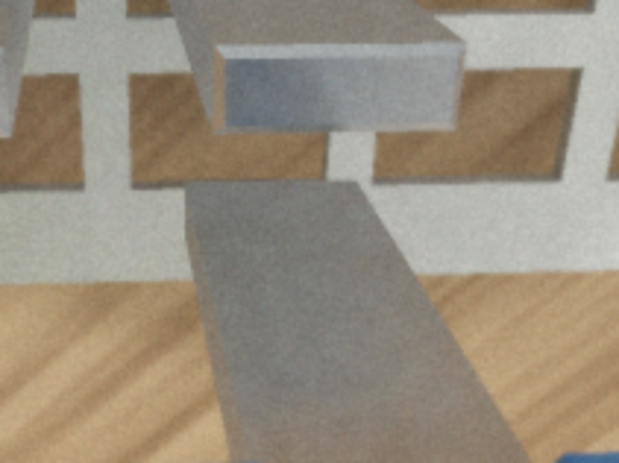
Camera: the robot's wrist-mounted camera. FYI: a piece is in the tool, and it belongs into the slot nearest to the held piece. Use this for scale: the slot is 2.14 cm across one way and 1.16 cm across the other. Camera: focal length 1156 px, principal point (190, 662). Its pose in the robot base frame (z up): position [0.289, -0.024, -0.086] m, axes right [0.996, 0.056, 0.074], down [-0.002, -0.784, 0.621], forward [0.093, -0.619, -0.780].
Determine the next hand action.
It's lined up and straight, so slide it straight in.
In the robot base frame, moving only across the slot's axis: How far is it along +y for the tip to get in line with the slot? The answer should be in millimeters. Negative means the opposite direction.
-1
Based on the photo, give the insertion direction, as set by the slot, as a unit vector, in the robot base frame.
[0.00, 0.00, -1.00]
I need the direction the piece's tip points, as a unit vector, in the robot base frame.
[0.00, 0.00, -1.00]
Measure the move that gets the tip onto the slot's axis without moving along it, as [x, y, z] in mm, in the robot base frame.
[-0.3, -1.0, 0.0]
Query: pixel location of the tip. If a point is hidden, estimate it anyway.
(268, 207)
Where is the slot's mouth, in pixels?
(230, 131)
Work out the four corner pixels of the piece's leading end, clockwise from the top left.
(191, 187), (347, 184), (344, 226), (191, 229)
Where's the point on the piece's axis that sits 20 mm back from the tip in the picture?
(303, 293)
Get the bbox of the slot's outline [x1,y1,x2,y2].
[127, 70, 335, 190]
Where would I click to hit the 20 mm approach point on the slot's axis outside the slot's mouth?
(252, 188)
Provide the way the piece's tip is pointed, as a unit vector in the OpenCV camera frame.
[-0.07, -0.62, 0.78]
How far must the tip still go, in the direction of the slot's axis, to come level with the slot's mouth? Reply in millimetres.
29 mm
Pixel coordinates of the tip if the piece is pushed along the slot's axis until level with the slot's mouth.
(234, 122)
